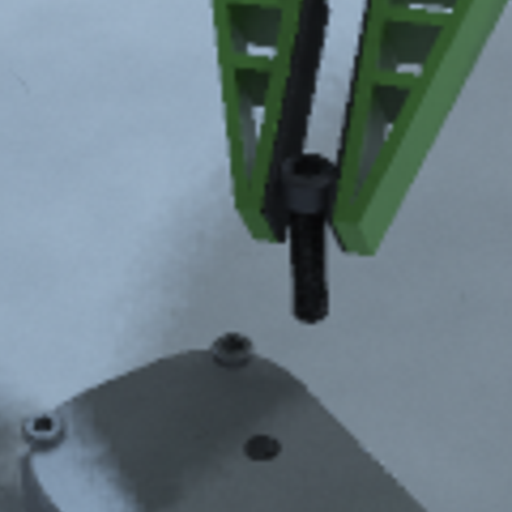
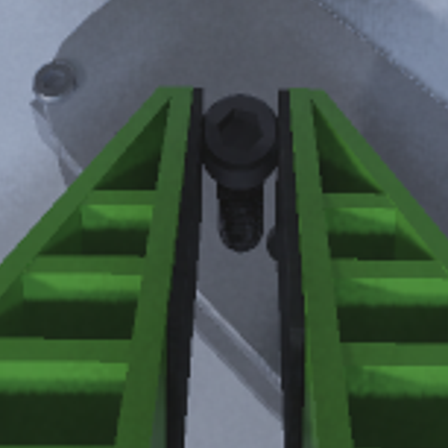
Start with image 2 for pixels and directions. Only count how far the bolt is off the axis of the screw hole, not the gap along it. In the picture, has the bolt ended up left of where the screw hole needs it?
Yes

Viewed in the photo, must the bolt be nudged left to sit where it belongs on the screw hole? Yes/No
No

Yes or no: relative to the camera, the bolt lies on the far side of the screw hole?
No
